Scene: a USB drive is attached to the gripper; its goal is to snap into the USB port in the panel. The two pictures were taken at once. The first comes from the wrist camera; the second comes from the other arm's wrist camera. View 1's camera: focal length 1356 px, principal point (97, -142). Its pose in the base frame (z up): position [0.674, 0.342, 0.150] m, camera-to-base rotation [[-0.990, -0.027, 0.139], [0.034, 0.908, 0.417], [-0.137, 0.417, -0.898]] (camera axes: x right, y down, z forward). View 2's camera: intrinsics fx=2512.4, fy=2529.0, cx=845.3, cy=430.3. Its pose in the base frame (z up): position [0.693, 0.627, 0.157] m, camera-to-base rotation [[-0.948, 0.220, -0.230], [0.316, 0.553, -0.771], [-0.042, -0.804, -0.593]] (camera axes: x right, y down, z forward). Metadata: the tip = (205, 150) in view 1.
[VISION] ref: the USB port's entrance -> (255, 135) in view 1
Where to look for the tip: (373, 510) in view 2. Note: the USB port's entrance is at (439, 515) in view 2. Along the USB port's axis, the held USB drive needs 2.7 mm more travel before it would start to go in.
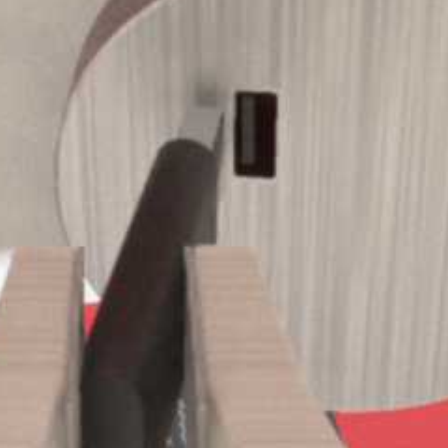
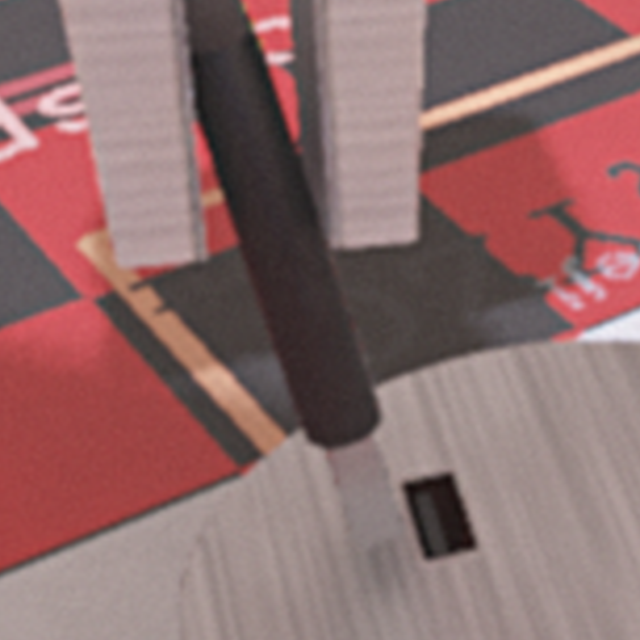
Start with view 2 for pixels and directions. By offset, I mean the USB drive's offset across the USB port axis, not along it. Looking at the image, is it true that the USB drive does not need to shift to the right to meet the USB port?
No
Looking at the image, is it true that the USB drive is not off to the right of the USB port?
Yes
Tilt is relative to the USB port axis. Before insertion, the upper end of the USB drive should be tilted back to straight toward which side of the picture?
Right
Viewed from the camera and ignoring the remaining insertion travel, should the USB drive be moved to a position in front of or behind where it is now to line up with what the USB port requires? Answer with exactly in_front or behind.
behind
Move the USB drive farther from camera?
Yes
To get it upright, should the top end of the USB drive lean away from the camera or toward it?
toward
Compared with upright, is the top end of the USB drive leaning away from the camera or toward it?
away
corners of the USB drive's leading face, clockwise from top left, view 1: (186, 103), (224, 108), (223, 195), (186, 191)
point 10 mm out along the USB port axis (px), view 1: (252, 187)
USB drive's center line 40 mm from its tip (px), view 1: (132, 377)
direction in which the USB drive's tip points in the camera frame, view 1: [0.24, -0.33, 0.91]
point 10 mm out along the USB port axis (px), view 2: (424, 428)
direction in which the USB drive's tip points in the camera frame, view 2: [0.17, 0.82, 0.54]
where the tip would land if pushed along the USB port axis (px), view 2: (377, 534)
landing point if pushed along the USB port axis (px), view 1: (206, 136)
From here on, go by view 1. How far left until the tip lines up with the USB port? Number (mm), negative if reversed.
-5.8
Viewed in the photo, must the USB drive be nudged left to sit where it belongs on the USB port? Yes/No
No
